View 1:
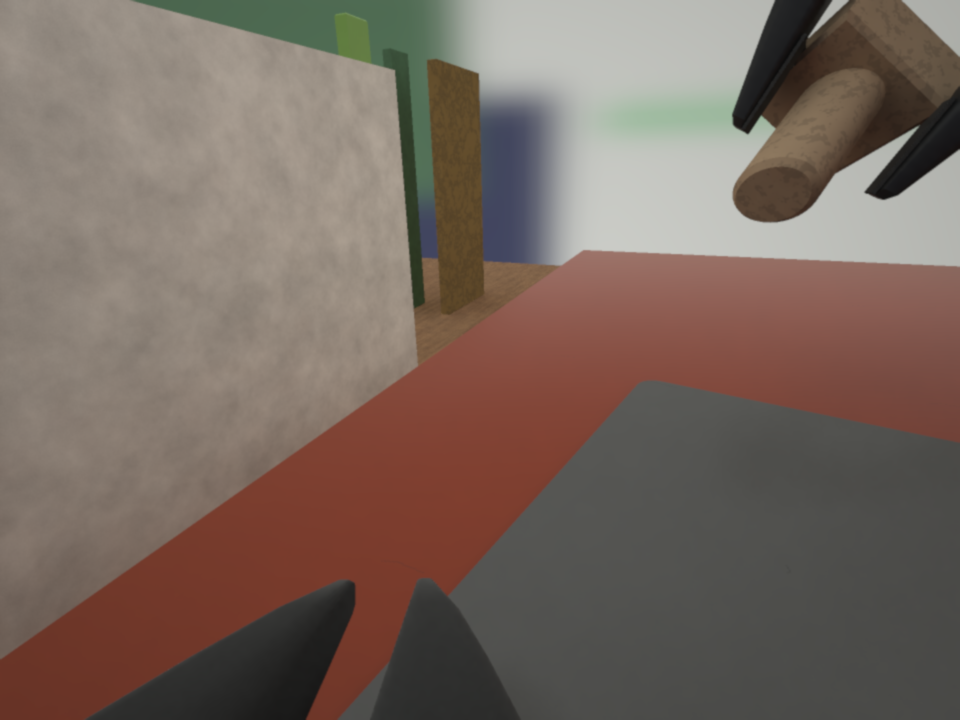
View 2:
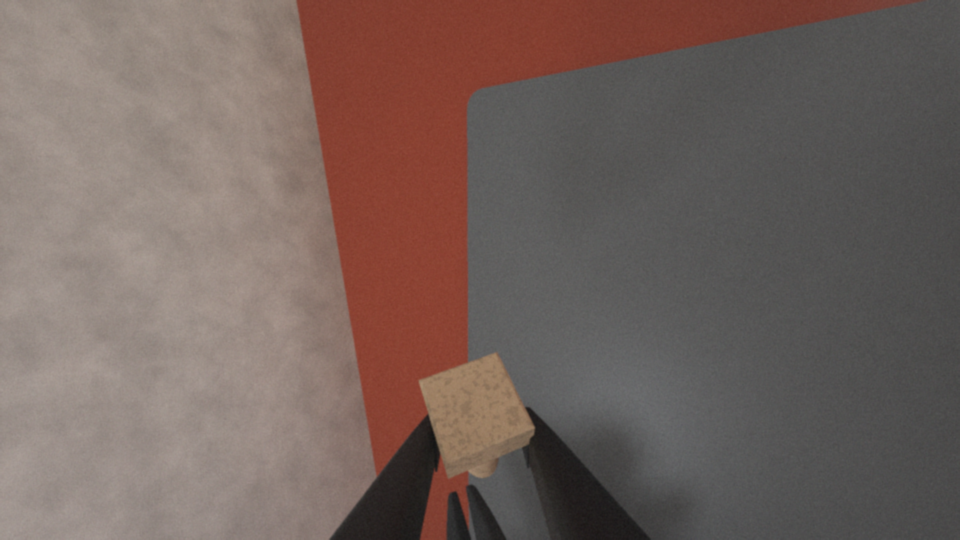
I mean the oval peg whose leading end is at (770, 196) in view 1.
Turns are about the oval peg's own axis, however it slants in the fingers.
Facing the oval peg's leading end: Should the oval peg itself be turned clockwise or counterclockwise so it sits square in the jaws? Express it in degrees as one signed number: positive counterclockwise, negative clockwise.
+19
